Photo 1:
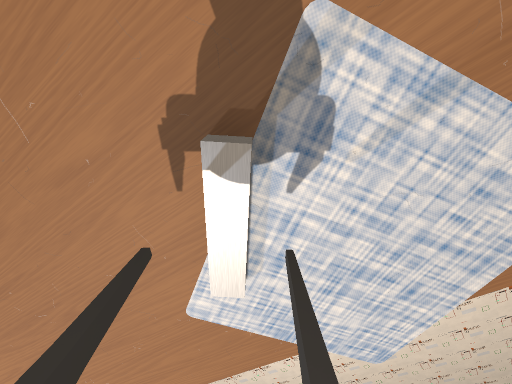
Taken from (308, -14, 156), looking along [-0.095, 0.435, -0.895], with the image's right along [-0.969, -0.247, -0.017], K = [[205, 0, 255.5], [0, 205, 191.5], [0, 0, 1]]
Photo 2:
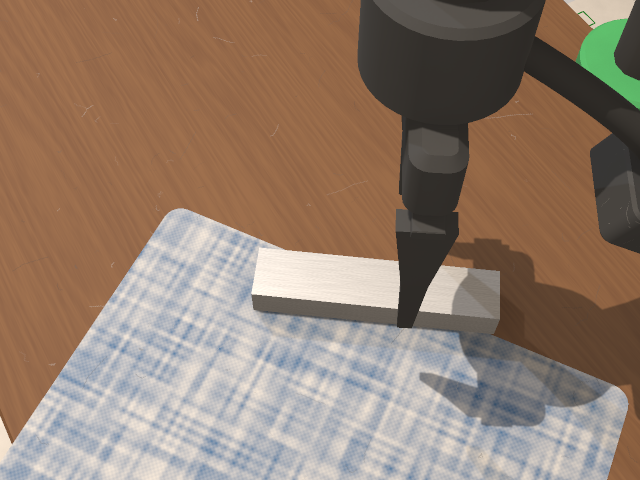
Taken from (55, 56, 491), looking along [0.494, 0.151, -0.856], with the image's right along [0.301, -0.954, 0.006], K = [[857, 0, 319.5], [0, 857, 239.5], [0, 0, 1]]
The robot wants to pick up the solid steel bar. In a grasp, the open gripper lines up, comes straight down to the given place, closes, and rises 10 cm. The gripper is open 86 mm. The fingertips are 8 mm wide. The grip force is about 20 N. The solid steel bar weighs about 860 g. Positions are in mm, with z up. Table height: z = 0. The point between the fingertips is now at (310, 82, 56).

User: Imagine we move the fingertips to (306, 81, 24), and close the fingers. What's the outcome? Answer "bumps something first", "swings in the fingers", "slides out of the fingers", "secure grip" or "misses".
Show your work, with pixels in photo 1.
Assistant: Open fingertips: (176, 222) and (286, 223)
Their height above the table: 24 mm
Way in: clear.
Between the pads: nothing. They close 2 mm short of it.
Answer: misses
